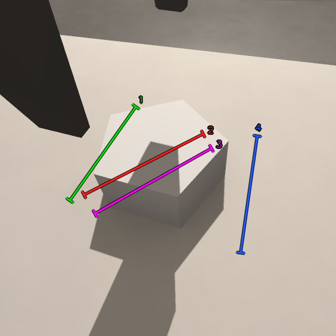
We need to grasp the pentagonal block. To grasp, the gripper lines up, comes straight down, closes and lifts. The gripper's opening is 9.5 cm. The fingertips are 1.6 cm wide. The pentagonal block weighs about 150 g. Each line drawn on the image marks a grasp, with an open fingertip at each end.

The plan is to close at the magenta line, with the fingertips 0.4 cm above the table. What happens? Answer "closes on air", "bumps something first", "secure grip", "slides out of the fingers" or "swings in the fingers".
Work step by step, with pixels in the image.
Open fingertips: (94, 213) and (211, 148)
Way in: clear.
The fingers overlap it by 3.2 cm from their tips.
Width at the pads: 7.7 cm
Once gripped, the pads press on it head-on.
Weight: about 150 g
Center of mass: (162, 160), 0.5 cm horizontally from the middle of where it's gripped
The pads can hold that.
Answer: secure grip
